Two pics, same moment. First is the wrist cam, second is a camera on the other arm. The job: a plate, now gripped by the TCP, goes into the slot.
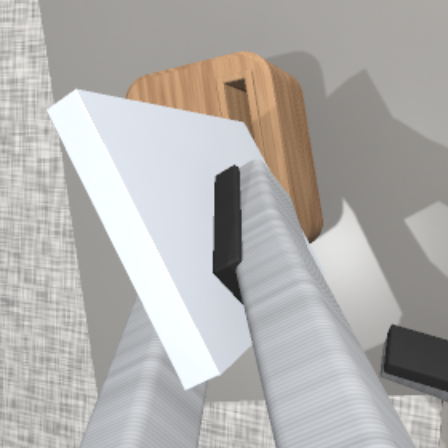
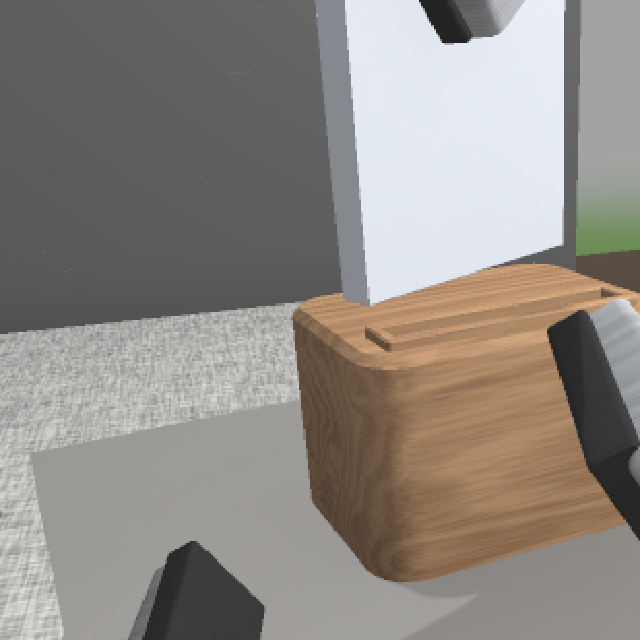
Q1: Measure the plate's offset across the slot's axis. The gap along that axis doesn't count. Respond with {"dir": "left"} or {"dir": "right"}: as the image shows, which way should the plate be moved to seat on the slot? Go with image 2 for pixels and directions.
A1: {"dir": "right"}

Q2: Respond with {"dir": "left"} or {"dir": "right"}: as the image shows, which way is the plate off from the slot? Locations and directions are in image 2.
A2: {"dir": "left"}

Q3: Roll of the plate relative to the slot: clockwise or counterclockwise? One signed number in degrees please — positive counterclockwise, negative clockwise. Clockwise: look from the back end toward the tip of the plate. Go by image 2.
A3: +20

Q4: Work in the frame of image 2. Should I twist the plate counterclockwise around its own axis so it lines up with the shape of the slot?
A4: no

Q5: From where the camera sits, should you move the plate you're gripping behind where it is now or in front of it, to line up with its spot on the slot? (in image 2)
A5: Behind

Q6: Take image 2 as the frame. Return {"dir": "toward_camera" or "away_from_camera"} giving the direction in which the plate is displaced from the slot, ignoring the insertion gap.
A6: {"dir": "toward_camera"}

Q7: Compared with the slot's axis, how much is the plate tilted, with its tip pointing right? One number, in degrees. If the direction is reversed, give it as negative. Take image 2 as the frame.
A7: +1

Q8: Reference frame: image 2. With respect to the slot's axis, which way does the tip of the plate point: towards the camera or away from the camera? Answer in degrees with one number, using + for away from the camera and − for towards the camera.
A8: +1

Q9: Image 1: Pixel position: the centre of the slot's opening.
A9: [245, 159]

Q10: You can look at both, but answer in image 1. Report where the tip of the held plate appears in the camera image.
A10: [274, 202]

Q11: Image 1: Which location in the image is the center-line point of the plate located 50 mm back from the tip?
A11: [213, 216]

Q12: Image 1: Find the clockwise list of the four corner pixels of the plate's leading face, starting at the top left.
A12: [225, 133], [244, 122], [325, 273], [306, 283]

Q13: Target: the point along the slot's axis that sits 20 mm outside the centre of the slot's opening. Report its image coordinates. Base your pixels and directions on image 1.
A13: [223, 158]

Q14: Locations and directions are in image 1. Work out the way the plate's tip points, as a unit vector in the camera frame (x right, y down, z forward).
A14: [0.34, -0.05, 0.94]

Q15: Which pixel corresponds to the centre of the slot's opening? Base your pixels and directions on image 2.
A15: [504, 310]

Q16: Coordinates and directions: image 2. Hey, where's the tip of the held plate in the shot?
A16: [461, 270]

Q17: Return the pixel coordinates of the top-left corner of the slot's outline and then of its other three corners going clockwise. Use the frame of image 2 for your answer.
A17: [380, 326], [600, 287], [621, 294], [395, 335]

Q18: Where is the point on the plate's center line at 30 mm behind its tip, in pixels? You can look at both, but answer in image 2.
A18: [454, 89]

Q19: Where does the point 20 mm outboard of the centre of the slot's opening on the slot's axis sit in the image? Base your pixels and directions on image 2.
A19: [503, 206]

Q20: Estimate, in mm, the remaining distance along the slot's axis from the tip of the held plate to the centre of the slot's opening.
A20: 12.0 mm

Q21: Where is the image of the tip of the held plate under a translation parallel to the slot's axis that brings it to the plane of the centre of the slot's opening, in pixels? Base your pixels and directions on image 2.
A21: [463, 335]

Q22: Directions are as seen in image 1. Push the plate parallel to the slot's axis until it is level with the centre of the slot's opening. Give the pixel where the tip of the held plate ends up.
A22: [285, 200]

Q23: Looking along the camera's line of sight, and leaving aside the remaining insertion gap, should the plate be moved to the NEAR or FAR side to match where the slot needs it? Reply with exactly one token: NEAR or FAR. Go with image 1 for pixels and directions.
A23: FAR
